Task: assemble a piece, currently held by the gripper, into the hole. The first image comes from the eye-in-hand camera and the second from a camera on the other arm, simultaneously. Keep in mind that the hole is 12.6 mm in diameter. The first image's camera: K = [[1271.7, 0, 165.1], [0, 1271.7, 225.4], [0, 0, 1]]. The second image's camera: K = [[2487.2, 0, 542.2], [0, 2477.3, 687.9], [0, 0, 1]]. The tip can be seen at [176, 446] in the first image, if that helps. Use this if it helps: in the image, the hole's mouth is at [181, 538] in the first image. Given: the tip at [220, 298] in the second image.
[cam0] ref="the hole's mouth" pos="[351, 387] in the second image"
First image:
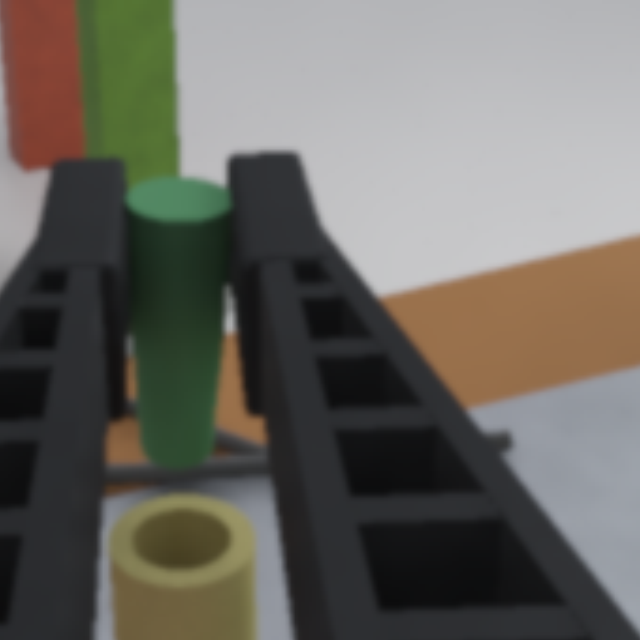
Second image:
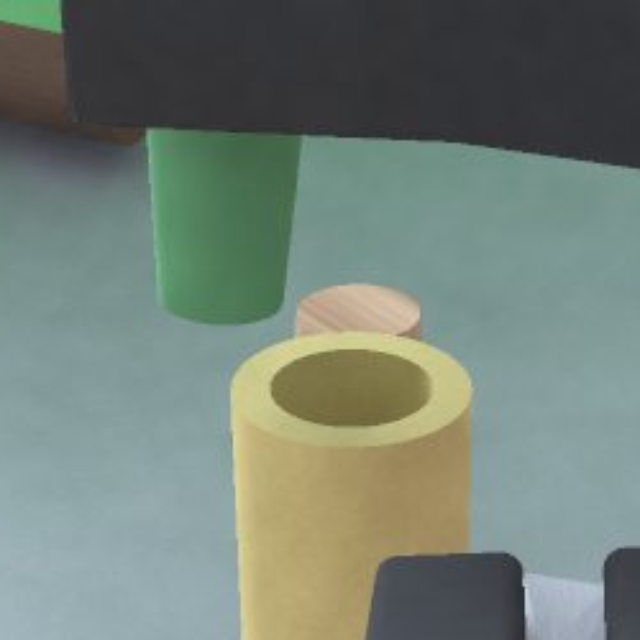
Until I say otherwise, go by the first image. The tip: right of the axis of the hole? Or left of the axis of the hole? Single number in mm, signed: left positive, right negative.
0.2
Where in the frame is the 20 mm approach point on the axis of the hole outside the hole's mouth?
[175, 398]
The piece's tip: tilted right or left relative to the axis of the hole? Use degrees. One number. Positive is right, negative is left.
-3
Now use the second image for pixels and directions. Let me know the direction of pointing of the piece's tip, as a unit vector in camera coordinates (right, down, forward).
[-0.09, 0.84, 0.54]
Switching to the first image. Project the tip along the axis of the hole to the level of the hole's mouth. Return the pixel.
[178, 493]
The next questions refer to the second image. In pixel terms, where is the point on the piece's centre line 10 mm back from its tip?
[223, 173]
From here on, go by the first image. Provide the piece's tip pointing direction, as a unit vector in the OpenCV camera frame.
[-0.01, 0.90, 0.44]
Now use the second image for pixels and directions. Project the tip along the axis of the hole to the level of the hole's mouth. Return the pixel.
[225, 382]
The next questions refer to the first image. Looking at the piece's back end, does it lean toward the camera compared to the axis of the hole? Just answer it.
Yes
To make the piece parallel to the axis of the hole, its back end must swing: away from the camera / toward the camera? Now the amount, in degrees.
Away, 3°
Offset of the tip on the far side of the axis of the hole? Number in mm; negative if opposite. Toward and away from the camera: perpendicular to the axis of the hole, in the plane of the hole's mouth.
9.7
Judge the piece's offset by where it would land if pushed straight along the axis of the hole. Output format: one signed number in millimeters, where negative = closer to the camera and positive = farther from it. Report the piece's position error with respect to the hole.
9.7
